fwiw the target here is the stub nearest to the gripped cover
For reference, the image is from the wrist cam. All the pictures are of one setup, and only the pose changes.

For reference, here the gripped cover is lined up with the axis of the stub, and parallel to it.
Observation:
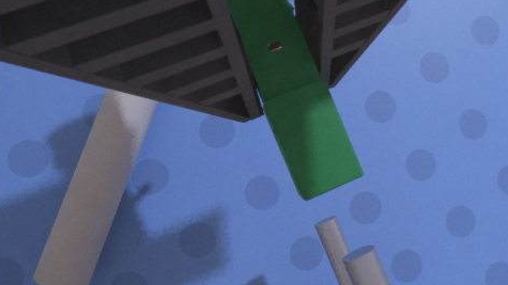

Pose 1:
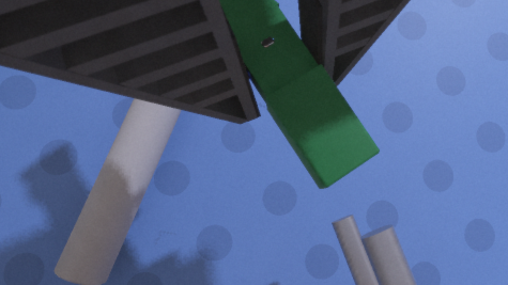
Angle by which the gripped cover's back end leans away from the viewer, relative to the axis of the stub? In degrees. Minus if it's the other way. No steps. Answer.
-1
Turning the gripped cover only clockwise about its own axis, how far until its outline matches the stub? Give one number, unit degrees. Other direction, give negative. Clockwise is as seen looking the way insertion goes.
0
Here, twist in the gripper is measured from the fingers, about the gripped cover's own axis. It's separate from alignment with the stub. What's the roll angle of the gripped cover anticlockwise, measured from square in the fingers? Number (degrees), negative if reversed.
0
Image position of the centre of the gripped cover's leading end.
(349, 171)
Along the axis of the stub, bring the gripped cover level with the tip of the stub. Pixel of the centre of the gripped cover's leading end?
(374, 236)
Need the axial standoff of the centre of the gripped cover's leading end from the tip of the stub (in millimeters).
10.2

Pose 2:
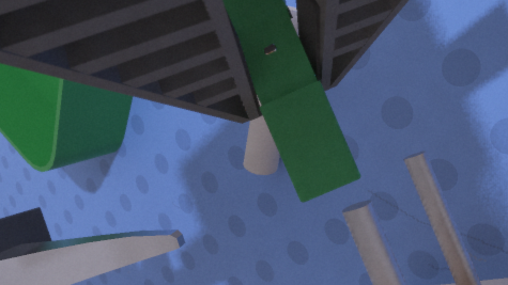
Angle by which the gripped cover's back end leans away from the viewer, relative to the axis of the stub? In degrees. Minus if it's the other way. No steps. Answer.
-1
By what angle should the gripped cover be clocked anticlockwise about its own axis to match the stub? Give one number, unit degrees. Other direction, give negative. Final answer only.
-31
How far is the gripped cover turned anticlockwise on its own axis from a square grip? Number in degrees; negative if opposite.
-12
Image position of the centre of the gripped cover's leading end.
(331, 186)
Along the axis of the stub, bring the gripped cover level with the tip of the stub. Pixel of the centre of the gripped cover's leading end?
(344, 216)
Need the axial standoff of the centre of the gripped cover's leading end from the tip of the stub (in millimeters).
5.1

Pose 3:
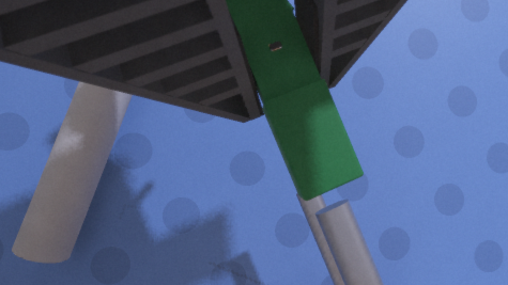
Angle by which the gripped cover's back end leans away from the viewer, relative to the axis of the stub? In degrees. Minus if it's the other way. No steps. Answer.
0
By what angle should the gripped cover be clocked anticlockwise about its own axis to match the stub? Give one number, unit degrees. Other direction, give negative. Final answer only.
-1
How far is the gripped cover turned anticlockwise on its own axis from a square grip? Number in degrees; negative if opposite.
1
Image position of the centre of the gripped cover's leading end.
(330, 186)
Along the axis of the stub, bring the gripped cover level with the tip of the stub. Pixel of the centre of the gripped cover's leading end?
(337, 202)
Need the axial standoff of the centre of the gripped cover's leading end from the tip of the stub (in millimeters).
2.7

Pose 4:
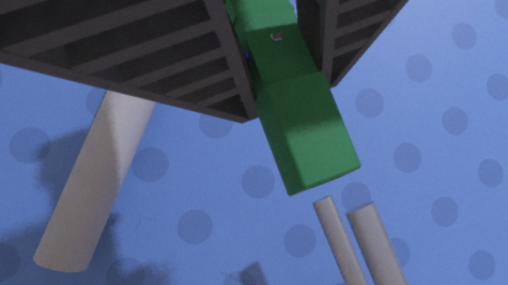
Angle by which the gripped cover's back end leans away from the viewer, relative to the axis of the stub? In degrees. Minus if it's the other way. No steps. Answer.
7
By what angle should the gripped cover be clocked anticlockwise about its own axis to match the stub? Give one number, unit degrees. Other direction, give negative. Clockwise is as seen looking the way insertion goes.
-12
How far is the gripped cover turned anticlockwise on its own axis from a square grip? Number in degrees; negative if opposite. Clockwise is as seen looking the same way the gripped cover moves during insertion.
16
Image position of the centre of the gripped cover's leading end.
(324, 182)
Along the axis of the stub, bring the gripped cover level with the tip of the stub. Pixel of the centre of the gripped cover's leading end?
(343, 227)
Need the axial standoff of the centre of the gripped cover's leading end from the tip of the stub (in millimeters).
7.0

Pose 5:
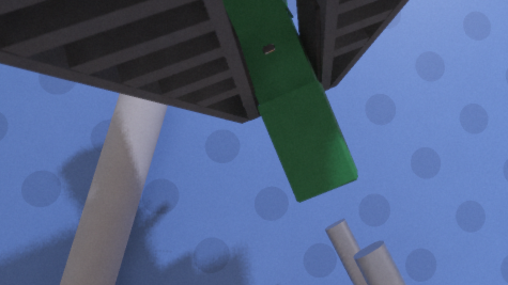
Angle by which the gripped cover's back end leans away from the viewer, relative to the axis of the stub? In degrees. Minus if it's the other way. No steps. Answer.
-2
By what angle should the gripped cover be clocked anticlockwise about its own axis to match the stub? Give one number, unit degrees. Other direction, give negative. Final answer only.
15
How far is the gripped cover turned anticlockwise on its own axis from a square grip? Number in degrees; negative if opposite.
-15
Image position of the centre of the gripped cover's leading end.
(329, 187)
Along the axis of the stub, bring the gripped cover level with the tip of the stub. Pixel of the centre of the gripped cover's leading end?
(364, 254)
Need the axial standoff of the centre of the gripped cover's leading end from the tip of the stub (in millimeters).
11.7

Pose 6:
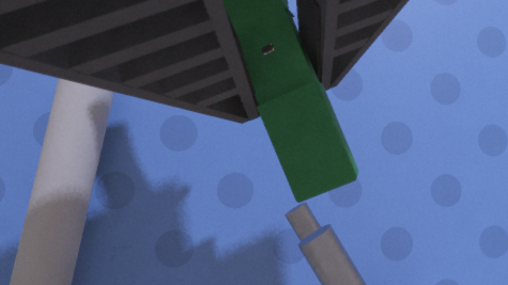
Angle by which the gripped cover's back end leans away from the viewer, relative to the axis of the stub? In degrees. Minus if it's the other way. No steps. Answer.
0
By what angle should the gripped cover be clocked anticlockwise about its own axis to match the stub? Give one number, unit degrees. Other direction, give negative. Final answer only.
18
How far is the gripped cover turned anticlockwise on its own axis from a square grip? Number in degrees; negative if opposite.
-18
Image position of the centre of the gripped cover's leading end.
(329, 186)
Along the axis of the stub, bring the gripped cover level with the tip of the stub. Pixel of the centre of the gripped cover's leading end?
(343, 209)
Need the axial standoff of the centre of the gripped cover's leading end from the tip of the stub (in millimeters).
4.1

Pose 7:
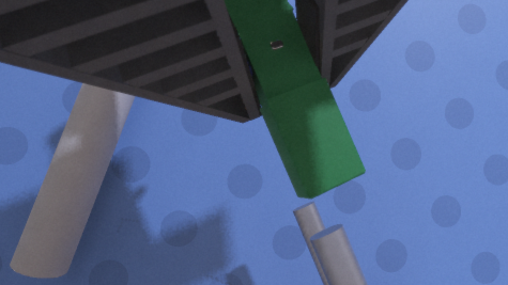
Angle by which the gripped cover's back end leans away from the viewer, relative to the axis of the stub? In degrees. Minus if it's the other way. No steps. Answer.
1
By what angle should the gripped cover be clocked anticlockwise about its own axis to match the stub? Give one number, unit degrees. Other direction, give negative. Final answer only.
-8
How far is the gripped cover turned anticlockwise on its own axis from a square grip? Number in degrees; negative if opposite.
8
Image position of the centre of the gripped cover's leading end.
(331, 185)
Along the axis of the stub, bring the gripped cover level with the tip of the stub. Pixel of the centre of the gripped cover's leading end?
(346, 222)
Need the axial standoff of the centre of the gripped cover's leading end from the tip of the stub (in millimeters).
6.1
